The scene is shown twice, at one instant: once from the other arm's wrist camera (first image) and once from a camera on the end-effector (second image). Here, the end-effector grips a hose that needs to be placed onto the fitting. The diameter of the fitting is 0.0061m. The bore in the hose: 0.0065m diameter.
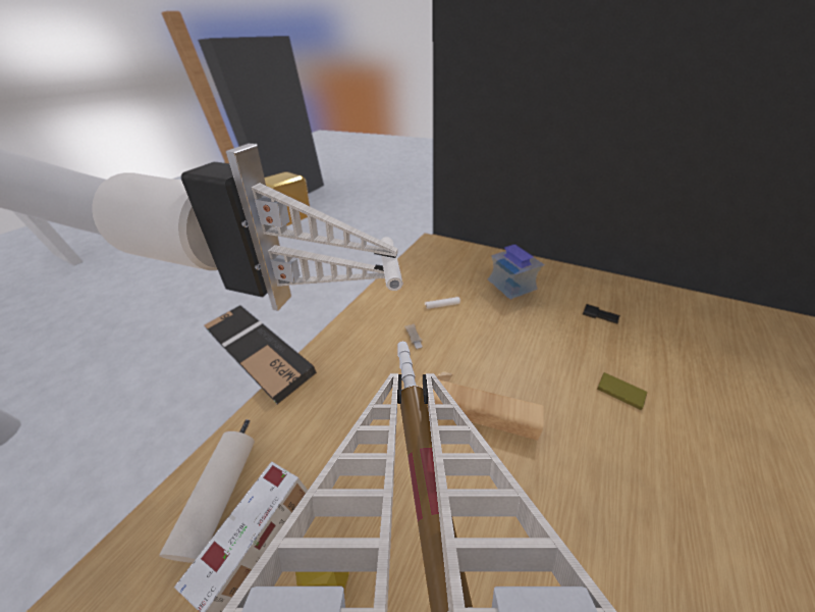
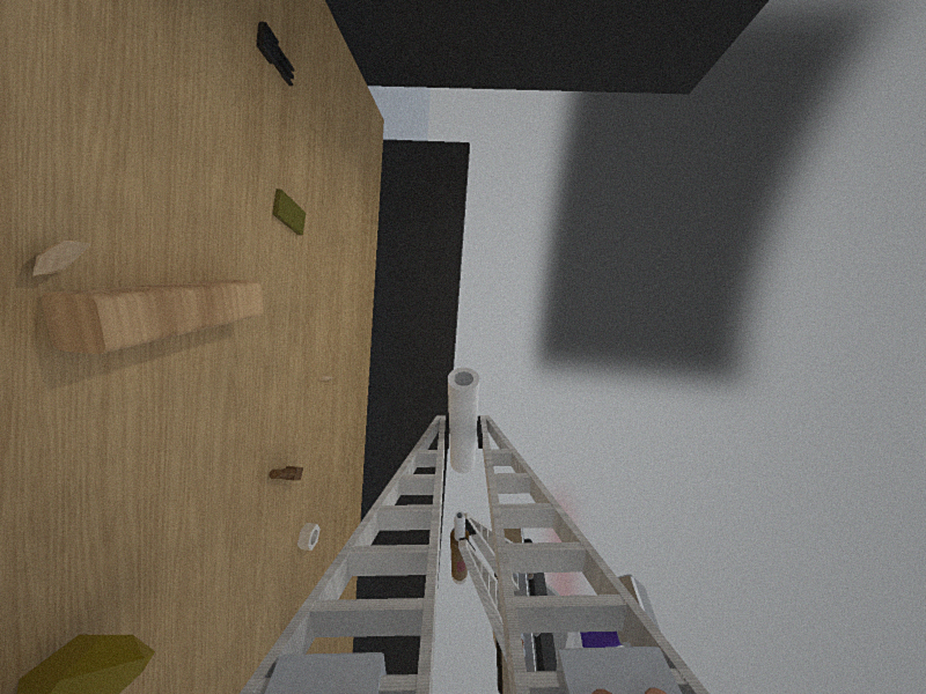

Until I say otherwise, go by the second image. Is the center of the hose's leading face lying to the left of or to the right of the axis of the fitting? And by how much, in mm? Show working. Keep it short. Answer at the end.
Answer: Leading end at (462, 462), fitting at (459, 515)
Gap along the axis ≈ 49.7 mm
Pushed straight on, it lands at (462, 511)
Its miss has a component of 2.4 px right
Scale that way ≈ 1.9 px/mm
Offset = 2.4 / 1.9 = 1.3 mm
Final answer: Right, 1.3 mm
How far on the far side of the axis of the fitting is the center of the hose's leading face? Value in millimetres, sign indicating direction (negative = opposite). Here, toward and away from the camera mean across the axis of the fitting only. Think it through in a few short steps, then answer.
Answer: The second image: leading end at (462, 462), fitting at (459, 515)
The first image: leading end at (394, 284), fitting at (402, 344)
Let g be the gap along the axis, d the offset away from the second image's camera, and s the offset to the right in the second image
s ≈ 1.3 mm
In the second image it looks 20.5 mm out along the axis: 0.38 g + 0.93 d - 0.01 s = 20.5
In the first image it looks 37.6 mm out along the axis: 0.75 g - 0.1 d + 0.66 s = 37.6
Solving: g = 49.2 mm, d = 1.9 mm
Final answer: 1.9
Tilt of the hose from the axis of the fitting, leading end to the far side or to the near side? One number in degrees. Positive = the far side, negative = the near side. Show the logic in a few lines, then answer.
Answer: Leading end at (462, 462)
50 mm back along its center line: (463, 384)
If it were straight, that would be at (463, 384)
The difference has a component of 0.0 px to the near side
At about 2.23 px/mm, that's 0.0 / 2.23 = 0.0 mm
Its back end leans asin(0.0 / 50) = 0° that way
Final answer: 0
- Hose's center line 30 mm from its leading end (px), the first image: (389, 259)
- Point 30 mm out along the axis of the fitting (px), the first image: (395, 306)
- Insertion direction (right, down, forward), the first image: [0.15, 0.64, -0.75]
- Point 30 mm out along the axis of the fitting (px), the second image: (459, 488)
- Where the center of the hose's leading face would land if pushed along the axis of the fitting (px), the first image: (406, 342)
